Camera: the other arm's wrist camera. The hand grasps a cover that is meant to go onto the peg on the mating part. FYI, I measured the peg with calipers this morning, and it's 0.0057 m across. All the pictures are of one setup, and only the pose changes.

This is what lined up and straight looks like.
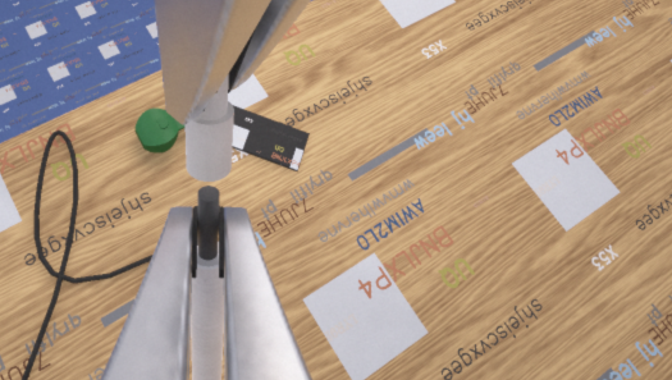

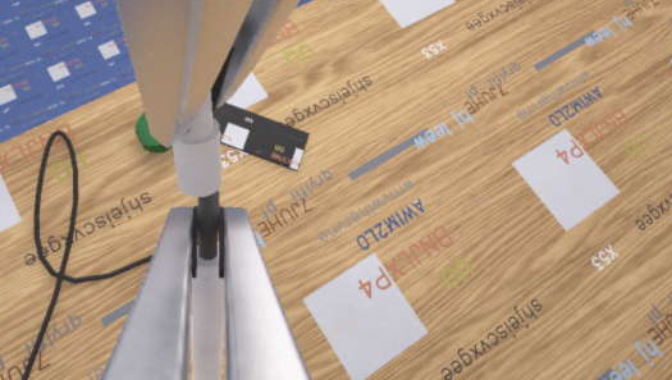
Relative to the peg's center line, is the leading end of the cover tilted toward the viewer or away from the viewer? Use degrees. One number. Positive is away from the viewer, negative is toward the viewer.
2
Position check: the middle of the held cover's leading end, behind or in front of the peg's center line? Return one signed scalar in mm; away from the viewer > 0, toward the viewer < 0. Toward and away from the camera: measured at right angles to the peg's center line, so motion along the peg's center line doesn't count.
-1
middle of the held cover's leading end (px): (199, 181)
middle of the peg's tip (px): (208, 193)
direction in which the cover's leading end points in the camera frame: [0.04, 0.76, 0.65]

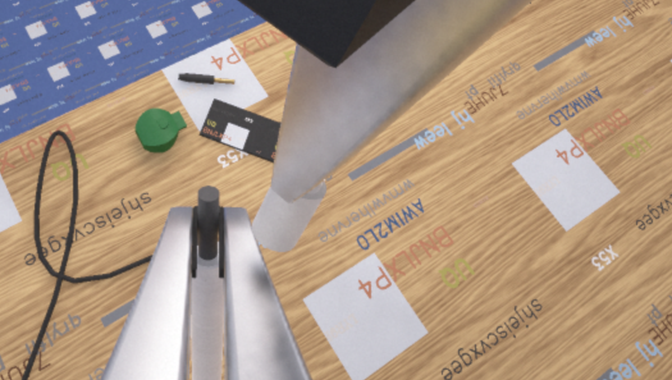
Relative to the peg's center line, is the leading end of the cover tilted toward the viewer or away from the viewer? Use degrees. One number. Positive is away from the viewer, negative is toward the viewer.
-3
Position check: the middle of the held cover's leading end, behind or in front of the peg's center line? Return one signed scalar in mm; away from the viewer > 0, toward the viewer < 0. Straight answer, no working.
-13
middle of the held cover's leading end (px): (273, 233)
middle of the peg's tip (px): (208, 193)
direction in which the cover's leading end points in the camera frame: [-0.29, 0.76, 0.58]

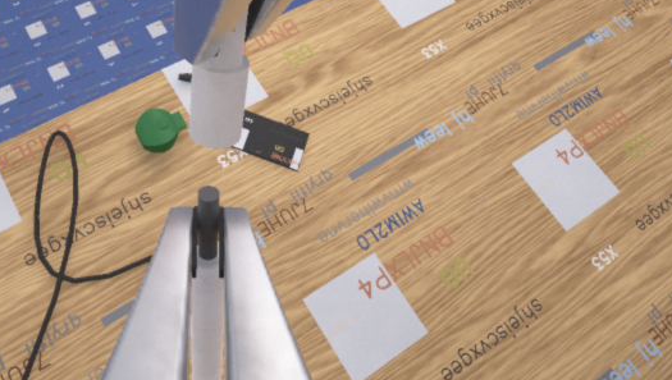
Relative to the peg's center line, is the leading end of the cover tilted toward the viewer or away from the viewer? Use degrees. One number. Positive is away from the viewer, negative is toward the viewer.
-5
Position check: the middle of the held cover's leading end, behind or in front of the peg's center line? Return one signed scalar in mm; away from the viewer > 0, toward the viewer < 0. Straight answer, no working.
-8
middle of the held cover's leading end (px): (215, 134)
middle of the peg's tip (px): (208, 193)
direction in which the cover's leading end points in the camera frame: [-0.08, 0.83, 0.56]

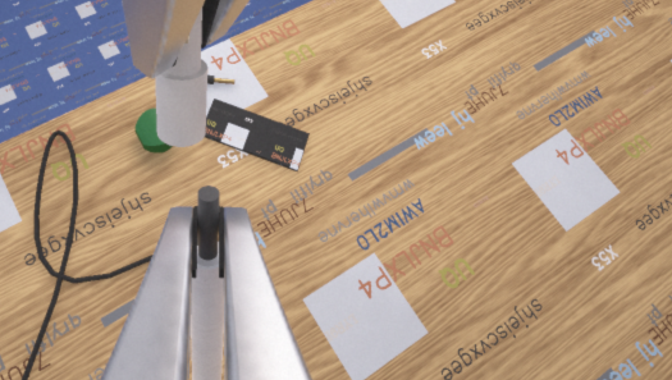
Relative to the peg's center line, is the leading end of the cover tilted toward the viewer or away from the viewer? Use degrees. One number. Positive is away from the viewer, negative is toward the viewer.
-2
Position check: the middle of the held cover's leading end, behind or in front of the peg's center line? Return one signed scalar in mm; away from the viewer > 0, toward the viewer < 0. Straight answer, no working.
-1
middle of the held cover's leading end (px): (181, 132)
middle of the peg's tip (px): (208, 193)
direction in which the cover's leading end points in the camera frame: [-0.05, 0.80, 0.60]

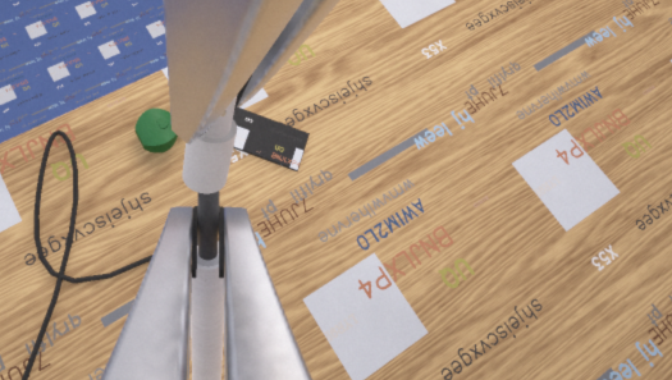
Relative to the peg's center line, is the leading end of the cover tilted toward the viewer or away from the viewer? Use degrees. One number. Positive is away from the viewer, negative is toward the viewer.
5
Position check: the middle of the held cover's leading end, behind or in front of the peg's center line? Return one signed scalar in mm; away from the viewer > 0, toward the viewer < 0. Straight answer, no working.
-1
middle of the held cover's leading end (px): (204, 177)
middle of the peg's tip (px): (208, 193)
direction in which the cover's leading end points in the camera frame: [-0.13, 0.72, 0.69]

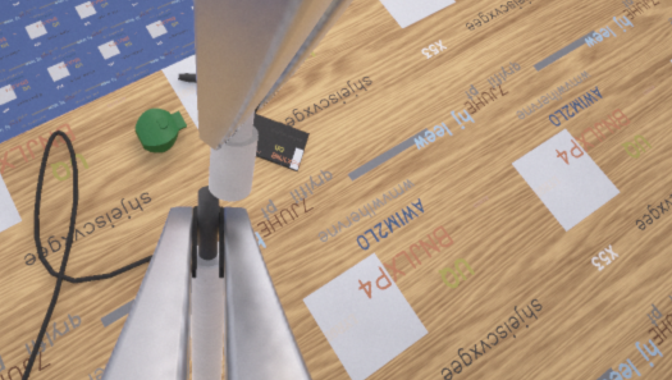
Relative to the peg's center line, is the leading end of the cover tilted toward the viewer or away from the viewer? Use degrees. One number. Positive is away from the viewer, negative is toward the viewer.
-3
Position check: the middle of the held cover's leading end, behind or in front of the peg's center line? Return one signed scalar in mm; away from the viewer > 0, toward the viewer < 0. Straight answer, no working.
1
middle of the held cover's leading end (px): (229, 187)
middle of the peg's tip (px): (208, 193)
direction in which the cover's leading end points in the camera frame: [-0.06, 0.81, 0.59]

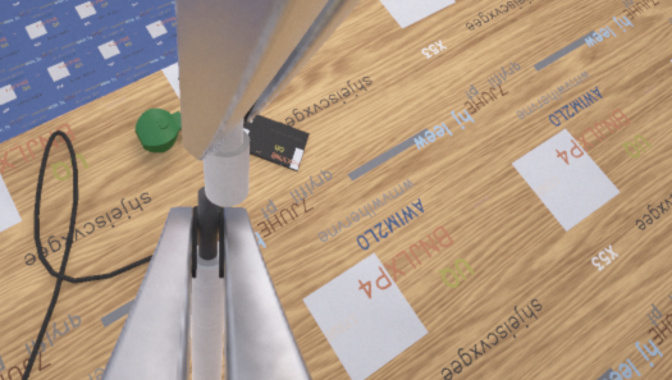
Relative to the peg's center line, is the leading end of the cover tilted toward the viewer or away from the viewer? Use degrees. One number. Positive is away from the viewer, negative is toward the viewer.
4
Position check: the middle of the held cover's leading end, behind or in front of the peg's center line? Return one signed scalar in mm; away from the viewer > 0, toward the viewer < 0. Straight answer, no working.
-1
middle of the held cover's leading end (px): (226, 190)
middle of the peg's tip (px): (208, 193)
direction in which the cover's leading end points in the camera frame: [0.02, 0.74, 0.67]
